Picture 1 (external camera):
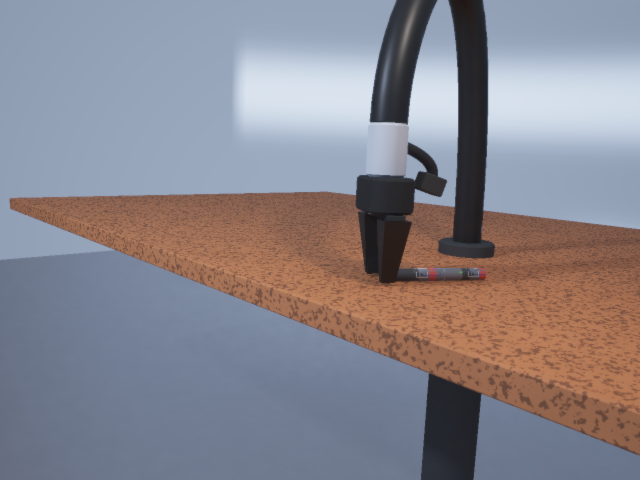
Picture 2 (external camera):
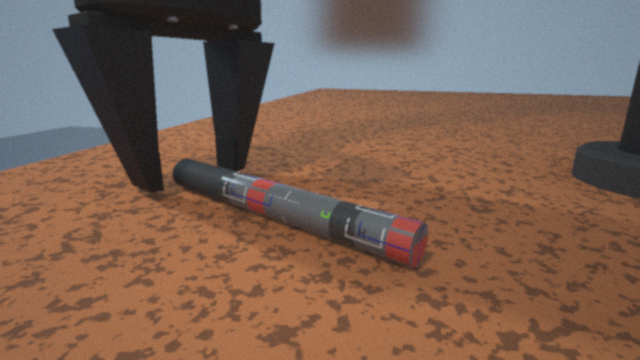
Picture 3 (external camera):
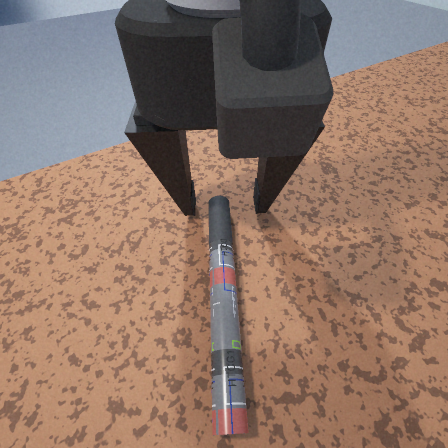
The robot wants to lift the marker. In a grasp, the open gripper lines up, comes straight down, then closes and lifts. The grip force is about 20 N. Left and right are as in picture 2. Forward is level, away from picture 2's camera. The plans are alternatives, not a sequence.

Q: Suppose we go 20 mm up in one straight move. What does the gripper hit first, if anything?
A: Nothing

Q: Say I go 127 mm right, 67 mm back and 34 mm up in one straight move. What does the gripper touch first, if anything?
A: Nothing

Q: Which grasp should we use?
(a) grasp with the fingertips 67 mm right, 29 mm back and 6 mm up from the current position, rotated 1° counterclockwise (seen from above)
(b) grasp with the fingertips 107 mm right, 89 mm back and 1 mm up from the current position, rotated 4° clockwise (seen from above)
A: (b)

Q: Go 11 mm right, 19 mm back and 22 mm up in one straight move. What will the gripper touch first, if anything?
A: Nothing

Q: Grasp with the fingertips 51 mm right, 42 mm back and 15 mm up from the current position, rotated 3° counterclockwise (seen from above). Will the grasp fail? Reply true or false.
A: true

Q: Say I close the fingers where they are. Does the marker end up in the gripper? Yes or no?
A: Yes

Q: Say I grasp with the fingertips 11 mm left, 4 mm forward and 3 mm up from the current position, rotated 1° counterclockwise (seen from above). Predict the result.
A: The fingers miss it, and close on air.

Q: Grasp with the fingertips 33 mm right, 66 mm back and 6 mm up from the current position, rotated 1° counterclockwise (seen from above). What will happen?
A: A finger hits the marker on the way in.

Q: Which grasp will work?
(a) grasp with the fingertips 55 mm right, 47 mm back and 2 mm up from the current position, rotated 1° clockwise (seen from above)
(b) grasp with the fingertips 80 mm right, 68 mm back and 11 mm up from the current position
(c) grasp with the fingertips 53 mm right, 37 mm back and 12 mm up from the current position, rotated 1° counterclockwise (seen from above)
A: (a)
